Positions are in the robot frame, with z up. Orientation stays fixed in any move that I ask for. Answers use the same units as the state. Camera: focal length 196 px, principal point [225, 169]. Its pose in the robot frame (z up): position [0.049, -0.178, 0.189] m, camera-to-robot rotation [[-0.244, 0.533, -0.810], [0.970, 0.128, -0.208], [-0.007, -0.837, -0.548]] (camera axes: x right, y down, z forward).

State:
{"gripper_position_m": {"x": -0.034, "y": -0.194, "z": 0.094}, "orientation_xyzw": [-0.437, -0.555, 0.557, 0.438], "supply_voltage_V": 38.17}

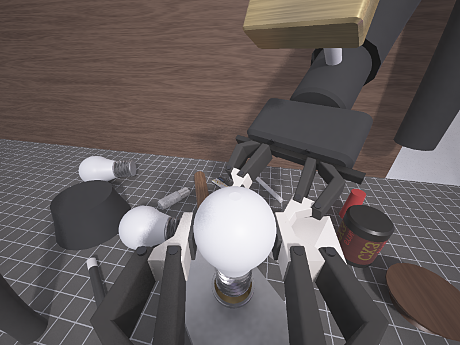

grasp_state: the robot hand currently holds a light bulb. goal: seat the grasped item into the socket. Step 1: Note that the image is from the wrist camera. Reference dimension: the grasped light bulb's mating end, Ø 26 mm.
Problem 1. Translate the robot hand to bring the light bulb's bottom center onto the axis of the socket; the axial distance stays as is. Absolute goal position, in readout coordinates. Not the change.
{"x": -0.034, "y": -0.194, "z": 0.094}
